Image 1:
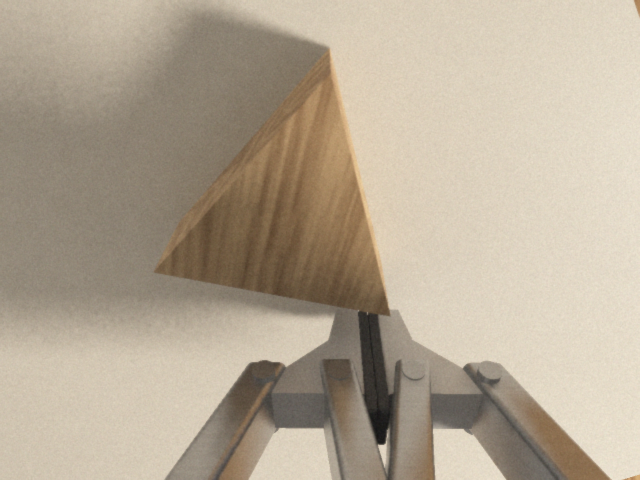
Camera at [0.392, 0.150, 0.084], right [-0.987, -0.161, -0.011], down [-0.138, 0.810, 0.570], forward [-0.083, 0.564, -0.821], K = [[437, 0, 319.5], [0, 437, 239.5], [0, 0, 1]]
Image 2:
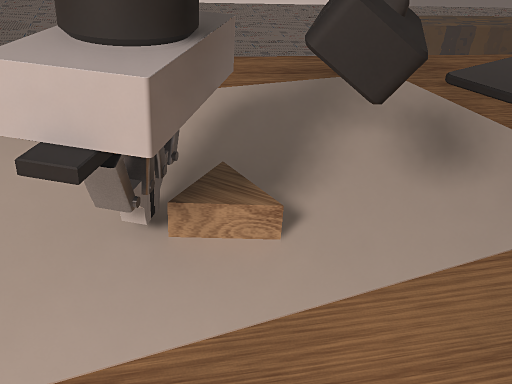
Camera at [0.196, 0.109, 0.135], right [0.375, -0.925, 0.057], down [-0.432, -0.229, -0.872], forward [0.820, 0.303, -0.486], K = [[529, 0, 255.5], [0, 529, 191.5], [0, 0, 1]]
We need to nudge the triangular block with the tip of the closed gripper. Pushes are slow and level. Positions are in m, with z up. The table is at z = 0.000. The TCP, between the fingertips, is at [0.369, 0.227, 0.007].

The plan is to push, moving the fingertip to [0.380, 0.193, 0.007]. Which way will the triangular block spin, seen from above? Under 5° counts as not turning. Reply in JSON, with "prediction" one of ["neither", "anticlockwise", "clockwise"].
{"prediction": "anticlockwise"}

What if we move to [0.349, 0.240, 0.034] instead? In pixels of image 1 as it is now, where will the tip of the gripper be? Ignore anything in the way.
[449, 468]
